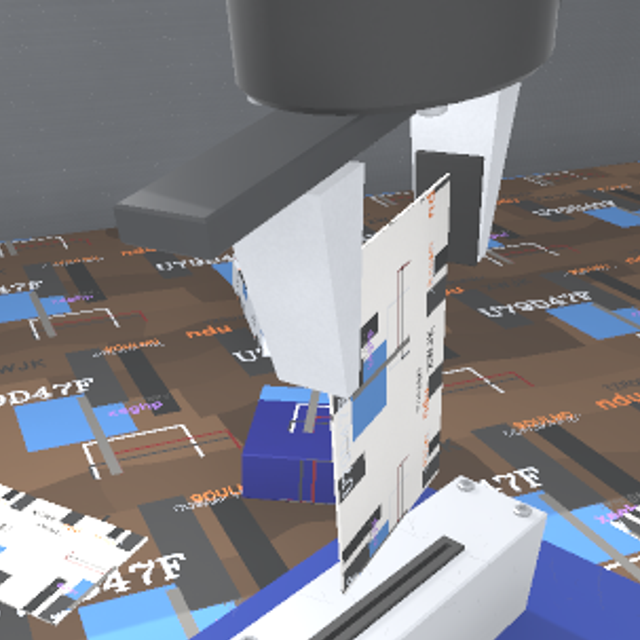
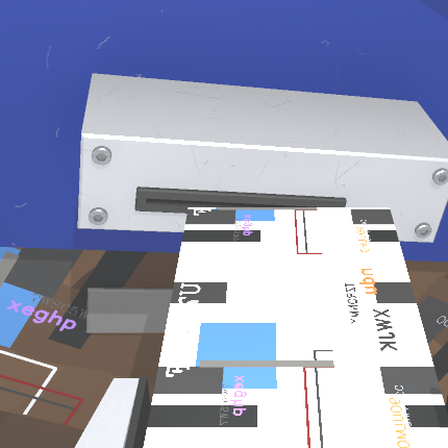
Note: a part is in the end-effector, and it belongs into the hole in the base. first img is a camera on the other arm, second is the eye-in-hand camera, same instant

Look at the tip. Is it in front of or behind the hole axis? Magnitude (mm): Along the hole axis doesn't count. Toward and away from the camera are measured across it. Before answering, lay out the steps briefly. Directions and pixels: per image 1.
Image 1: tip at [393, 528], hole at [390, 589]
Image 2: tip at [288, 208], hole at [243, 206]
Let g be the gap along the axis, d the offset away from image 1's camera, and s the offset to the right in image 1
s ≈ -1.1 mm
In image 1 it looks 16.4 mm out along the axis: 0.76 g + 0.65 d = 16.4
In image 2 it looks 11.8 mm across the axis (right is positive): 0.97 d + 0.25 s = 11.8
Solving: g = 10.9 mm, d = 12.4 mm
Answer: behind, 12.4 mm
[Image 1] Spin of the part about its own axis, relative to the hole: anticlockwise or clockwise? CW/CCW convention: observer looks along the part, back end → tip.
anticlockwise
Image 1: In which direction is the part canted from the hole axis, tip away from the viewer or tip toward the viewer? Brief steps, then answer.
Tip at [393, 528]
50 mm back along its center line: [392, 371]
If it were straight, that would be at [412, 358]
The difference has a component of 12.2 px toward the viewer
At about 1.86 px/mm, that's 12.2 / 1.86 = 6.6 mm
Its back end leans asin(6.6 / 50) = 8° that way, so its tip points away from the viewer
Answer: away
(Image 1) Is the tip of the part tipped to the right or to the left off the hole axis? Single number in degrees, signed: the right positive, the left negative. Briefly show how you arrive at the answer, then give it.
Tip at [393, 528]
50 mm back along its center line: [392, 371]
If it were straight, that would be at [412, 358]
The difference has a component of 17.6 px to the left
At about 4.36 px/mm, that's 17.6 / 4.36 = 4.0 mm
Its back end leans asin(4.0 / 50) = 5° that way, so its tip points to the right
Answer: 5
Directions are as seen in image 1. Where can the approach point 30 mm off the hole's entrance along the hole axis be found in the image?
[401, 496]
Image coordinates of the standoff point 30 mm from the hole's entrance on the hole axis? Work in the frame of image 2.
[258, 276]
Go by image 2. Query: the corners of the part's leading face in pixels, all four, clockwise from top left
[193, 206], [384, 206], [384, 209], [193, 209]
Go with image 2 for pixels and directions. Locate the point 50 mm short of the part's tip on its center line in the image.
[295, 347]
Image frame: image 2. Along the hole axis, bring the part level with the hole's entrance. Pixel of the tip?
[282, 185]
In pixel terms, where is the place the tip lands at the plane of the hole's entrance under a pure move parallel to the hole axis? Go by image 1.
[390, 560]
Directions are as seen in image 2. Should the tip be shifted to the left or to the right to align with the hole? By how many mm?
left, 12.0 mm
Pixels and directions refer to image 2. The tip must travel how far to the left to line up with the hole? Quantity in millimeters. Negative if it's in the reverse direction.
12.0
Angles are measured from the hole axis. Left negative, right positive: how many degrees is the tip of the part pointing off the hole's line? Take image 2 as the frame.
8°
